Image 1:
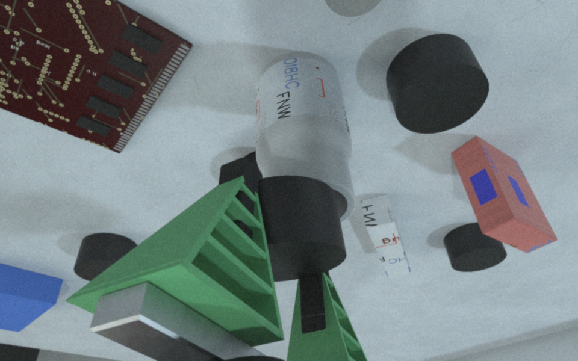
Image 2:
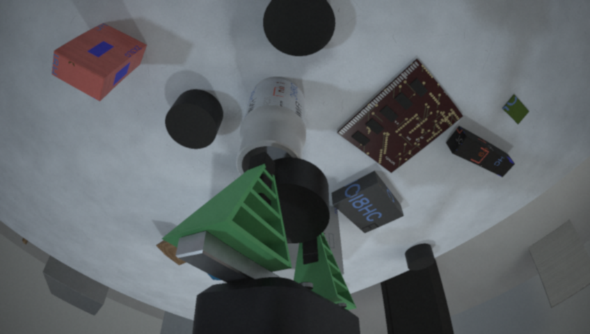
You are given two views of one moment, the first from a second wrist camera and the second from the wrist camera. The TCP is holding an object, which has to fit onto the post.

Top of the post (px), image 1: (309,208)
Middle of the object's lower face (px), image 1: (278,204)
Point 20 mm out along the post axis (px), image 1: (314,261)
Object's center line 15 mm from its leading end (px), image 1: (282,248)
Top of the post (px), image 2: (268,167)
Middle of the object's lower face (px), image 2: (291,188)
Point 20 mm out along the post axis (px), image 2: (265,199)
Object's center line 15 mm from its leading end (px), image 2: (288,209)
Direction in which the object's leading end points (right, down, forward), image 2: [0.07, -0.56, 0.83]
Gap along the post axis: 4.4 mm
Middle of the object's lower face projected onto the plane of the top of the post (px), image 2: (291,182)
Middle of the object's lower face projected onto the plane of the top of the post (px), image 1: (277,193)

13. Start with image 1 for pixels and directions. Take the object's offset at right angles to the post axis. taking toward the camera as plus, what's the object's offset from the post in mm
+10.5 mm

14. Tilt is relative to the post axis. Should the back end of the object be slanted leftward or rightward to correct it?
It should be slanted leftward.

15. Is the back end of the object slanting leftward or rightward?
It slants rightward.

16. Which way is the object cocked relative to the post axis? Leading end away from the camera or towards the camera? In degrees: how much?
Towards, 9°

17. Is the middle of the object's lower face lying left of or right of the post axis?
Left

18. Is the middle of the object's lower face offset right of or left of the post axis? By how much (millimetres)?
Left, 10.3 mm

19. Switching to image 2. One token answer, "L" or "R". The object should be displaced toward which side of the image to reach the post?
L

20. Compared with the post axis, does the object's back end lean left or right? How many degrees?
Left, 4°

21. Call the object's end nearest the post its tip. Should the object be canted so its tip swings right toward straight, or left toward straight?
Left
